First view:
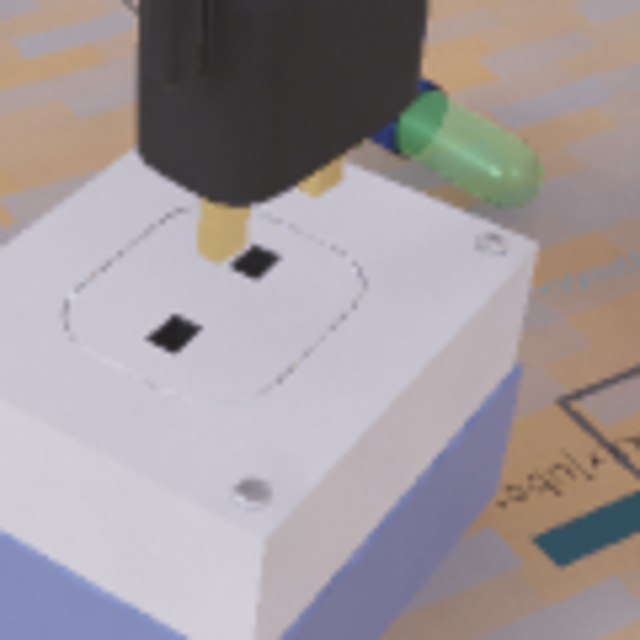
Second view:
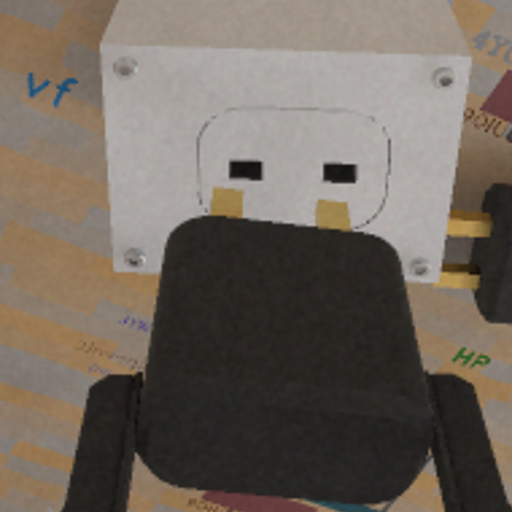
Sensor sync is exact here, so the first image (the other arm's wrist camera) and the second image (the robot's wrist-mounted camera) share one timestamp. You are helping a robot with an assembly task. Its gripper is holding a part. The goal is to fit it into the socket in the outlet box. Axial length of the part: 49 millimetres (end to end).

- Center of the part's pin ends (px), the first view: (271, 219)
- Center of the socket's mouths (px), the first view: (216, 297)
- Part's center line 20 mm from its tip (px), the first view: (280, 104)
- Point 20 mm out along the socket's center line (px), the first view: (224, 189)
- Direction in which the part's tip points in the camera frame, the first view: [-0.03, 0.80, 0.60]
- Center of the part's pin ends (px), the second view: (279, 200)
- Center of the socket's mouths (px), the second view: (292, 171)
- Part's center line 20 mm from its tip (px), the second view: (280, 282)
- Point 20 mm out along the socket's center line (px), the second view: (294, 240)
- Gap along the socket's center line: 15.7 mm
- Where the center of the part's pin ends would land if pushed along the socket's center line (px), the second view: (279, 149)
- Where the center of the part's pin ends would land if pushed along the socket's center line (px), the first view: (263, 302)
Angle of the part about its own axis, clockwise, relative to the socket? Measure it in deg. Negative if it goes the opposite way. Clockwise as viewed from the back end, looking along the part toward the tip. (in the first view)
+7
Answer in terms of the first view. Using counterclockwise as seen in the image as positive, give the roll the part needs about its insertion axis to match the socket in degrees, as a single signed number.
7
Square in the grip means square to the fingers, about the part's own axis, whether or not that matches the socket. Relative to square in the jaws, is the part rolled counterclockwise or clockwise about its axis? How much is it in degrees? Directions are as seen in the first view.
Clockwise, 7°
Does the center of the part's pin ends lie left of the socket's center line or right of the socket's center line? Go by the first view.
Right
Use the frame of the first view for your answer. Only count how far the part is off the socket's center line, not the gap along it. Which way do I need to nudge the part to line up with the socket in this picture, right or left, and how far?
Left, 7.2 mm
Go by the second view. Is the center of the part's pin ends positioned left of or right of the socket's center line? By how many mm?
Left, 3.1 mm
